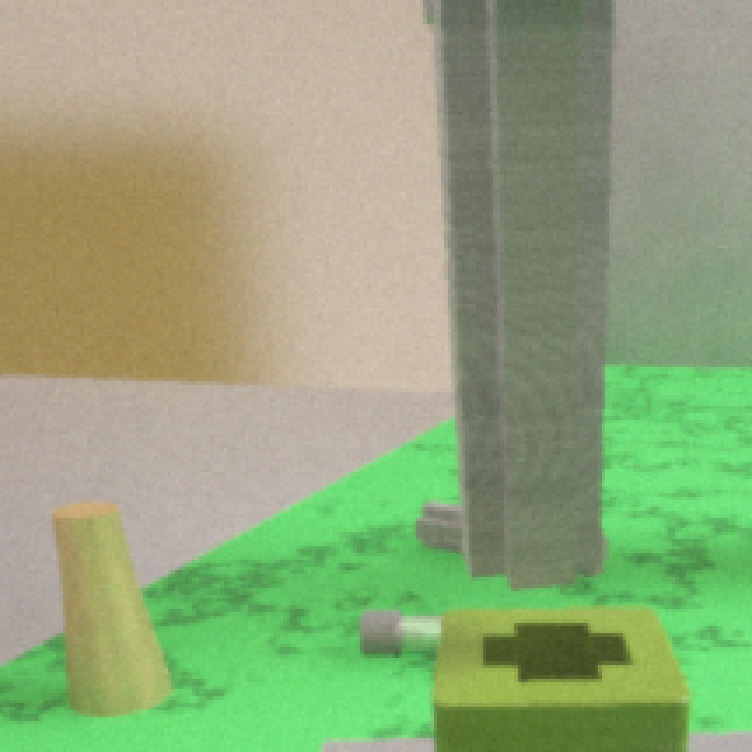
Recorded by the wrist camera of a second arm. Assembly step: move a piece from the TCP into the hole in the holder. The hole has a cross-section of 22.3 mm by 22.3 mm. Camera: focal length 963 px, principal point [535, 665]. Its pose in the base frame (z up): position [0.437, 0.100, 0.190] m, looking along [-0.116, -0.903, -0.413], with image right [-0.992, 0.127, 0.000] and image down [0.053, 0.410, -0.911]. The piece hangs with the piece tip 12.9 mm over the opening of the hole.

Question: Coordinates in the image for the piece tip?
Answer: [530, 559]
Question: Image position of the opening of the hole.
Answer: [555, 649]
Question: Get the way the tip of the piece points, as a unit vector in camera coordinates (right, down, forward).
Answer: [0.01, 0.85, 0.52]
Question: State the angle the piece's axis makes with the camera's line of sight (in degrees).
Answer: 65 degrees
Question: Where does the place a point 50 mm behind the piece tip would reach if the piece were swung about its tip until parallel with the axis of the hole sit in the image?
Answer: [529, 192]
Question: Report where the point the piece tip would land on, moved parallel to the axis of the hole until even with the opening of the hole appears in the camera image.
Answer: [530, 637]
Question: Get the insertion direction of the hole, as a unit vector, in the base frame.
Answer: [0.00, 0.00, -1.00]
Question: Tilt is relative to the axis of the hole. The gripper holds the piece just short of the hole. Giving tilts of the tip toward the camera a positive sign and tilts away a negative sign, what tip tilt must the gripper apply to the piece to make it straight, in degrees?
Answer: +7°
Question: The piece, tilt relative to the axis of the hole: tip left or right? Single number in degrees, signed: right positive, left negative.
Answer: 1
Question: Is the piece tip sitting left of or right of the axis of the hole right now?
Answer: Left
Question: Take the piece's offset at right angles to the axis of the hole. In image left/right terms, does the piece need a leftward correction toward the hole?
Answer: No
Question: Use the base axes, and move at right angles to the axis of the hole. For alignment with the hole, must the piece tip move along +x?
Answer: No
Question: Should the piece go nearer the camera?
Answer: Yes
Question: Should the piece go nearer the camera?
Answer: Yes
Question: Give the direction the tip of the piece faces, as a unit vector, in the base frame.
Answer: [-0.03, -0.12, -0.99]
